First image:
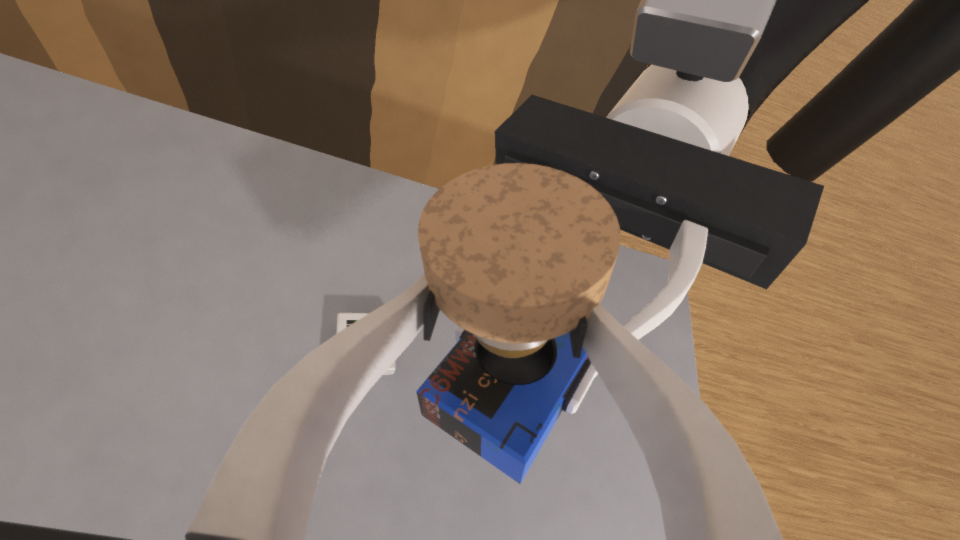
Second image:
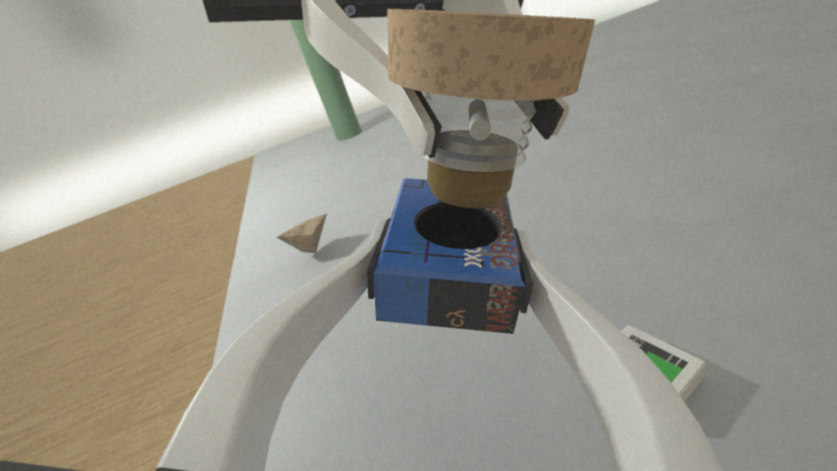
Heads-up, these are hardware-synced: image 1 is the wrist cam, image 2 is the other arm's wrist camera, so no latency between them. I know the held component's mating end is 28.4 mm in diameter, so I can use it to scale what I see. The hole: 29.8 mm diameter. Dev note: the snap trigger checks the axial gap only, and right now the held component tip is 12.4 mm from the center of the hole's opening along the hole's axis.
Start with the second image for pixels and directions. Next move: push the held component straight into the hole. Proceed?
Not yet. Tilt the held component's back end 3° nearer to the camera, pivoting on its tip. Shift the held component 2.2 mm to the left and 1.1 mm nearer to the camera. Then push it straight in.

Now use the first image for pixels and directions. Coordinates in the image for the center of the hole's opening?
[515, 347]

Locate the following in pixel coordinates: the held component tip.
[511, 328]

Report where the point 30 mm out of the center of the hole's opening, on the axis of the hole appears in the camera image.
[522, 299]

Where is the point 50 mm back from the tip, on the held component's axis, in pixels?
[517, 230]

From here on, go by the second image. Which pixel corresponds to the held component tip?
[467, 191]

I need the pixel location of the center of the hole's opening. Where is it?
[457, 223]

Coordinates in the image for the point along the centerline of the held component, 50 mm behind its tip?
[487, 24]

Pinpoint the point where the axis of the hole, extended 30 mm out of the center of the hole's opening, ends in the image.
[466, 142]

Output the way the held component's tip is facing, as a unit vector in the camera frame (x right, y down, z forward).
[-0.04, 0.85, 0.52]

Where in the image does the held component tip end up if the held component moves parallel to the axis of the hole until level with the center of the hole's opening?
[463, 222]

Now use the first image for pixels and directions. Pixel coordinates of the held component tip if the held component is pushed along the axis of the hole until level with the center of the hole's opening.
[509, 346]

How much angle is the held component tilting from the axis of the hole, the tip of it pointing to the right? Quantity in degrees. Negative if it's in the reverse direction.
1
